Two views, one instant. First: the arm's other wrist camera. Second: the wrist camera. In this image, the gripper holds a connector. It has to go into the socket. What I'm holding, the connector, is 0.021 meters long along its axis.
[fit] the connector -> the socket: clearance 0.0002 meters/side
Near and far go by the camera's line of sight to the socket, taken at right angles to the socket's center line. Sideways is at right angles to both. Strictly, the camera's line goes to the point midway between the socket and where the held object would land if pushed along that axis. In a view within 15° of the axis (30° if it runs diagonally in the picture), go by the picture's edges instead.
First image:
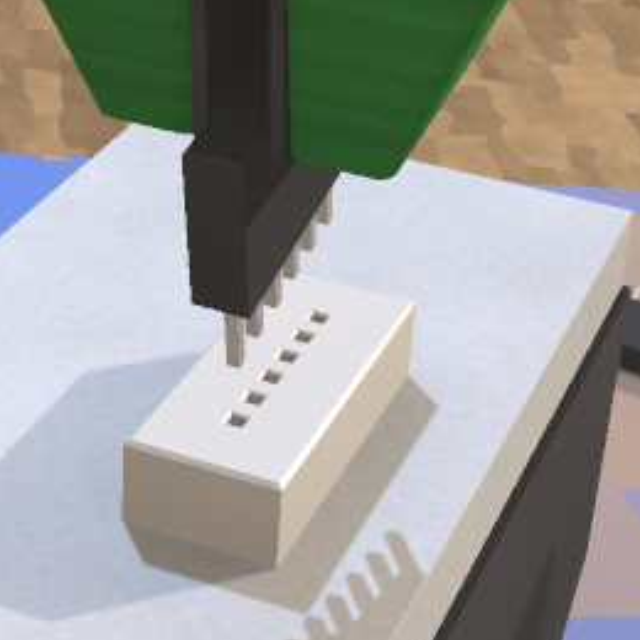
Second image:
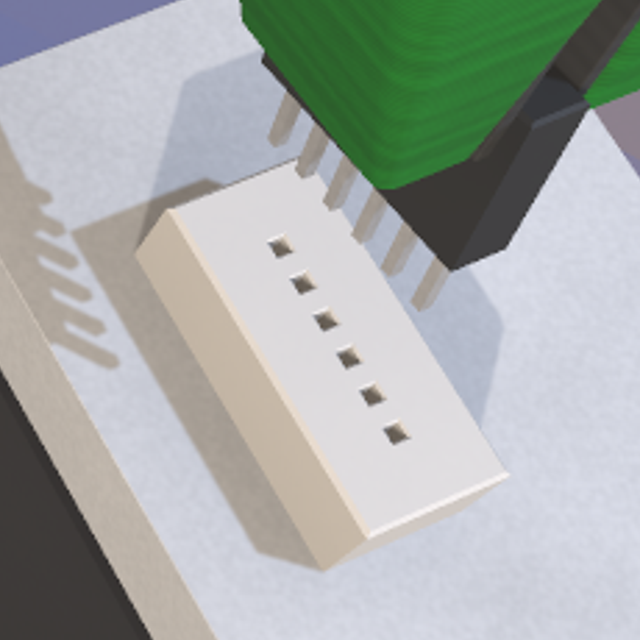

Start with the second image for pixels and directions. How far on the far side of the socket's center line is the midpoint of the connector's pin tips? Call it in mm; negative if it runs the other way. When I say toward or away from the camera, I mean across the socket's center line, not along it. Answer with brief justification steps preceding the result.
The second image: leading end at (346, 220), socket at (337, 337)
The first image: leading end at (281, 288), socket at (279, 366)
Let g be the gap along the axis, d the offset away from the second image's camera, and s the offset to the right in the second image
s ≈ -5.5 mm
In the second image it looks 6.5 mm out along the axis: 0.6 g + 0.8 d + 0.02 s = 6.5
In the first image it looks 6.0 mm out along the axis: 0.84 g - 0.01 d + 0.54 s = 6.0
Solving: g = 10.7 mm, d = 0.3 mm
Answer: 0.3
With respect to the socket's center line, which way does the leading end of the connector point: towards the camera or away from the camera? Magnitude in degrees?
Towards, 4°
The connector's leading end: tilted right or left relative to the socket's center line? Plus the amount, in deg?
Right, 12°
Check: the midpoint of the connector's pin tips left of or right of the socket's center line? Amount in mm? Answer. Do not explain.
Left, 5.5 mm
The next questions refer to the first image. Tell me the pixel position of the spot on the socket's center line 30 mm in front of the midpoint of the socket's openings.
(300, 28)
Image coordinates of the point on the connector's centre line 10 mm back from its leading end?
(279, 188)
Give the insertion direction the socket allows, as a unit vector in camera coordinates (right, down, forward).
[-0.05, 0.86, 0.51]
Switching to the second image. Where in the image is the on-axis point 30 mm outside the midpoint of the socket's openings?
(552, 122)
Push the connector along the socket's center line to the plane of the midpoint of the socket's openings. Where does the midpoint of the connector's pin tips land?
(284, 290)
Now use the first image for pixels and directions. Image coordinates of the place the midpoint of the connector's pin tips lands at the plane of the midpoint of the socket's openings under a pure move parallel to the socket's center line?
(274, 403)
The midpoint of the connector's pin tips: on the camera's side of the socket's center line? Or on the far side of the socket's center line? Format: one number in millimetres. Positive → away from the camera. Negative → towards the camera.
-5.5
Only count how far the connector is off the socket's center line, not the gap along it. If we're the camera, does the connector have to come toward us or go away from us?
away from us
